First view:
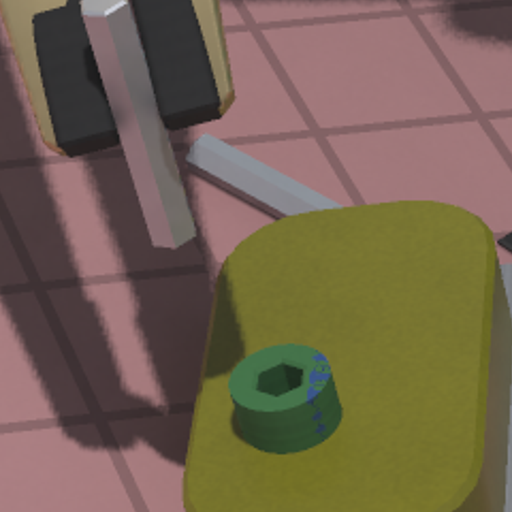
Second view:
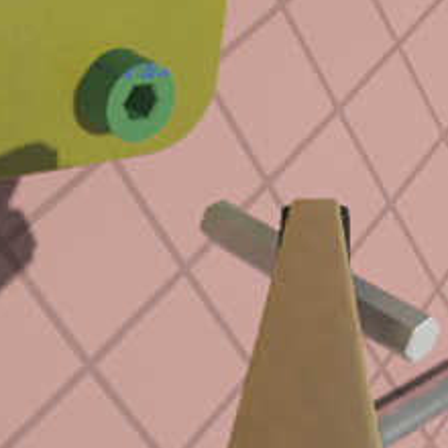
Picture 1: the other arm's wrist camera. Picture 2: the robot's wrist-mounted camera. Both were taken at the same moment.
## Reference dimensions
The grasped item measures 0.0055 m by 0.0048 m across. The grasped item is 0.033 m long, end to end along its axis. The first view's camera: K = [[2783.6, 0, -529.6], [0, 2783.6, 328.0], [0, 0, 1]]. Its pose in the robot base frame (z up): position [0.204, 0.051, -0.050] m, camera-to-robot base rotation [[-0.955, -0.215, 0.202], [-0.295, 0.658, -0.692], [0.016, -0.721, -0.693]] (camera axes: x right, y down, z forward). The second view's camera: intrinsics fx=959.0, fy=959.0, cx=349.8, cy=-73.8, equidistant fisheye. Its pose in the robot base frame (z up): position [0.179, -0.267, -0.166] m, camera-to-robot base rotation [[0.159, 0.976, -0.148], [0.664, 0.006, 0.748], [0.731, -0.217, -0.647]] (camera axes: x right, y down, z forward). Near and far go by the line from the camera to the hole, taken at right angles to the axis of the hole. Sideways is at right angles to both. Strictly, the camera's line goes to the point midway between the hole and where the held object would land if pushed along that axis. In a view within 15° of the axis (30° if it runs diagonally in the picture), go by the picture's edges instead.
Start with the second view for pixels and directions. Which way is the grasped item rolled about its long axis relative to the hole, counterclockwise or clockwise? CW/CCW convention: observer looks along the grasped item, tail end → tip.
Counterclockwise
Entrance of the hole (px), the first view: (279, 377)
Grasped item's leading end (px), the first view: (174, 235)
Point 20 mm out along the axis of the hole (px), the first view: (240, 243)
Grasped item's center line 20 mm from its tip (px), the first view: (131, 93)
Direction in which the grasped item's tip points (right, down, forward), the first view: [0.37, 0.75, 0.55]
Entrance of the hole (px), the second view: (142, 103)
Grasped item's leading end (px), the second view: (214, 218)
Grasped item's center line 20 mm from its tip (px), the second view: (334, 290)
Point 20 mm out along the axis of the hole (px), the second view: (239, 157)
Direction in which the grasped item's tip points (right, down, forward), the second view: [-0.73, -0.20, 0.65]
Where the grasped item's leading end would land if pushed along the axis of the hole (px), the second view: (120, 158)
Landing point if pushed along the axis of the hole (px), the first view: (214, 366)

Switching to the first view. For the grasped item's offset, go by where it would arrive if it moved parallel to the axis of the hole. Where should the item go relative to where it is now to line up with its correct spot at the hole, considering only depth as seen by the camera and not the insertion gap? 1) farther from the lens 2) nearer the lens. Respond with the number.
2

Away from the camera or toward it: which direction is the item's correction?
Toward the camera.
